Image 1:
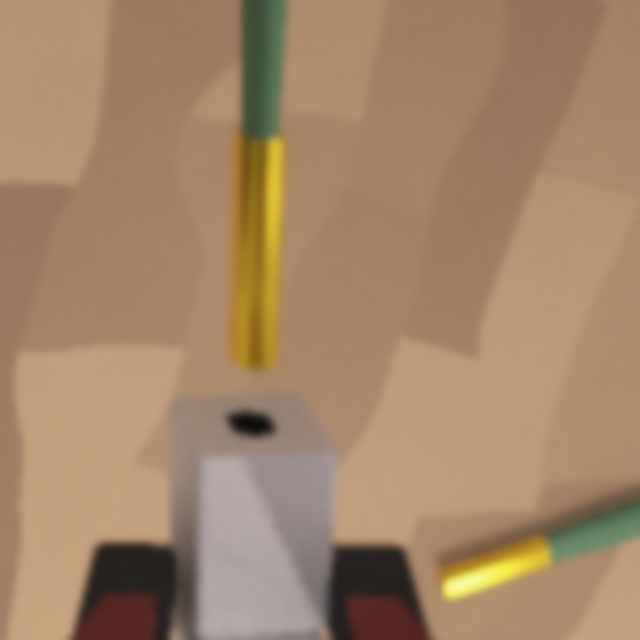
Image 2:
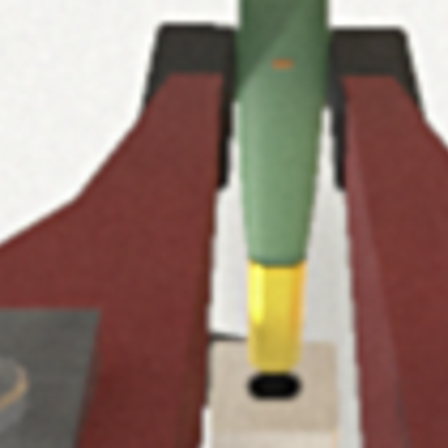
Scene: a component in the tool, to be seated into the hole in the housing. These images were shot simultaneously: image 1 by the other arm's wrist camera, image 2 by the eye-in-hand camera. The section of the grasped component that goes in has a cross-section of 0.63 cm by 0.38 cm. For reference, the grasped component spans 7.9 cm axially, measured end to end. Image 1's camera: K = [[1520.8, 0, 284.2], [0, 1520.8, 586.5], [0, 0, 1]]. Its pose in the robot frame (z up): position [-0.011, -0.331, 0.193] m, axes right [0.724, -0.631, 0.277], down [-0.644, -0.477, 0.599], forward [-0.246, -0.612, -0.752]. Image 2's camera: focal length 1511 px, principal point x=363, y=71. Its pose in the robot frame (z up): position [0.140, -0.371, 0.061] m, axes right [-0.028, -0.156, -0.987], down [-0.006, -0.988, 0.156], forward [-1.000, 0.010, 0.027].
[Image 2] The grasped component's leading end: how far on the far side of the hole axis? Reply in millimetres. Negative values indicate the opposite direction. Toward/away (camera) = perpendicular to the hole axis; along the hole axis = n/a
0
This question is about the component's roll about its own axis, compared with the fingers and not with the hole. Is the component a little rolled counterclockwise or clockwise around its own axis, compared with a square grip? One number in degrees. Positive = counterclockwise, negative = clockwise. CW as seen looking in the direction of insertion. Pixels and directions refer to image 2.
0
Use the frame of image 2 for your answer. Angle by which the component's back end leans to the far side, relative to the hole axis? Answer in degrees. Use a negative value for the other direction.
0
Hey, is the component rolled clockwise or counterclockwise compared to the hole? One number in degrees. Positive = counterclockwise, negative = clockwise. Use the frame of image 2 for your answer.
0
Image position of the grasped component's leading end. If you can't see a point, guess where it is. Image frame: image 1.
x=252, y=359
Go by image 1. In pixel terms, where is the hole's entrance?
x=251, y=423
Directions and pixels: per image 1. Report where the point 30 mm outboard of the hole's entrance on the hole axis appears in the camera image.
x=261, y=69
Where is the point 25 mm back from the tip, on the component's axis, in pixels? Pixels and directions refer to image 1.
x=262, y=57
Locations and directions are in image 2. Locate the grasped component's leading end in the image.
x=274, y=357
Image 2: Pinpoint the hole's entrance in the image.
x=274, y=386
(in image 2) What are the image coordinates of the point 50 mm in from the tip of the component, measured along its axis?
x=282, y=45
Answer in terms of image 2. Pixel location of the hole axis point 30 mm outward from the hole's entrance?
x=278, y=225
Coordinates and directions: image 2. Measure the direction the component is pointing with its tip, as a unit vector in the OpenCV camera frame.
[-0.06, 0.70, 0.71]
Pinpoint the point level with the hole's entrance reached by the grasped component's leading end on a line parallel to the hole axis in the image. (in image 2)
x=273, y=385
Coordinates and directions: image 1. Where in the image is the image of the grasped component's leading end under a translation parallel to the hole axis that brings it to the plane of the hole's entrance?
x=250, y=424
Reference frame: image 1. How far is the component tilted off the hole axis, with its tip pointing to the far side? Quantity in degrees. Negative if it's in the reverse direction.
0
